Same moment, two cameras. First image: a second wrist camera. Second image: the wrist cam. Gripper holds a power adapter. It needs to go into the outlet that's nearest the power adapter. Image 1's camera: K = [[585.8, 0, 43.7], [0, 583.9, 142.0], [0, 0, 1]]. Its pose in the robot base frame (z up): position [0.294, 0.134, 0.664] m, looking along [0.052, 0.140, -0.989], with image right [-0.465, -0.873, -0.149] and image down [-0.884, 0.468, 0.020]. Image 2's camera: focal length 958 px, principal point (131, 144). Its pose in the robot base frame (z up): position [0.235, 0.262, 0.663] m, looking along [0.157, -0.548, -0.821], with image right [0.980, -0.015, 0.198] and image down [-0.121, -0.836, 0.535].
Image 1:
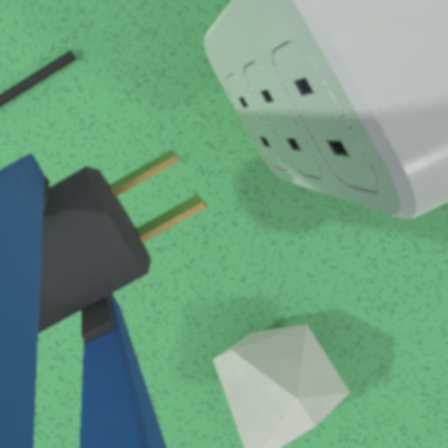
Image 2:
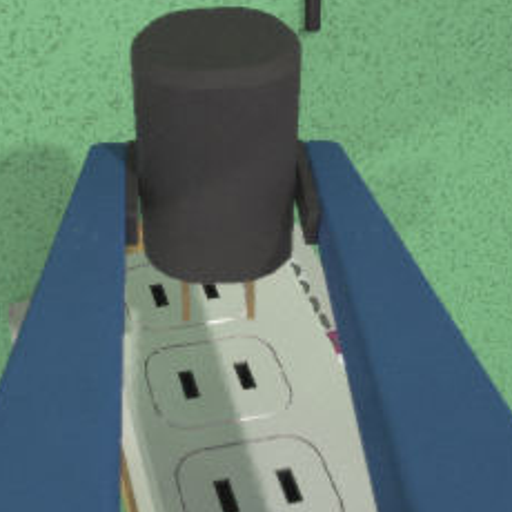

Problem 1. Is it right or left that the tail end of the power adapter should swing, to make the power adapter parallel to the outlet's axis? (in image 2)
right
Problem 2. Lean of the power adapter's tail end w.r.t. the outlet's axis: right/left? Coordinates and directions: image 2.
left
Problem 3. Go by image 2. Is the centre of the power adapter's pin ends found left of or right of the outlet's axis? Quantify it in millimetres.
0.5 mm left
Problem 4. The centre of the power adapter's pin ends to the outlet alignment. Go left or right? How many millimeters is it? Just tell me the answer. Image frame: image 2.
0.5 mm right
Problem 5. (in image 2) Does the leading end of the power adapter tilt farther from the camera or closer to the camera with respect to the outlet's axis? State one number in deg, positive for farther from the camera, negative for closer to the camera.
2
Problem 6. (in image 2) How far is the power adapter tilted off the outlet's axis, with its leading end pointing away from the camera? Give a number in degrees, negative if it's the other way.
2
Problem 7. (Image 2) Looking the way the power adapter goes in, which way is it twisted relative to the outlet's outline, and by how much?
Clockwise, 12°
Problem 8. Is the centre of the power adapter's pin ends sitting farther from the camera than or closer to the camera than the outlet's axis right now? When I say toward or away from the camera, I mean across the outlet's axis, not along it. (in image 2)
closer
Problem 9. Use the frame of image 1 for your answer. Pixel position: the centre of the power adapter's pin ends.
(189, 177)
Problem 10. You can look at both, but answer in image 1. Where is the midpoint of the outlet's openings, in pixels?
(280, 120)
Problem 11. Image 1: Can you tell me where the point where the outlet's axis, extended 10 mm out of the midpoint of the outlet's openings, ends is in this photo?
(240, 140)
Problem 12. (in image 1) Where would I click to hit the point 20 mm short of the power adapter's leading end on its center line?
(114, 219)
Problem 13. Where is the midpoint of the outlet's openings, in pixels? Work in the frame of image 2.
(216, 379)
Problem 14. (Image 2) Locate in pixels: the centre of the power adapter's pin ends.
(217, 310)
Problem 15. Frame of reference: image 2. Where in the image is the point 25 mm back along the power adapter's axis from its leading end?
(216, 213)
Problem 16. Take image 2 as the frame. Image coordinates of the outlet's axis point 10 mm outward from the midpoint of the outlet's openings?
(218, 347)
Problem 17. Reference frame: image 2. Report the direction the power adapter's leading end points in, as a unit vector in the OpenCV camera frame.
[0.06, 0.82, 0.57]
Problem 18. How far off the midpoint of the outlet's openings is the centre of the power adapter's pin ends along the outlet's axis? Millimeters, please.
24.7 mm
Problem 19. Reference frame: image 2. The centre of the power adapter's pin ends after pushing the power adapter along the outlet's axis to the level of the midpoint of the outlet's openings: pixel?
(213, 395)
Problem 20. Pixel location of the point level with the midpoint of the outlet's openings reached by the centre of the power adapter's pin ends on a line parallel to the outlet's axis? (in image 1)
(288, 127)
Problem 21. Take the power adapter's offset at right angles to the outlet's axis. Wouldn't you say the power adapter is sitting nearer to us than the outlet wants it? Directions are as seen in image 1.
Yes
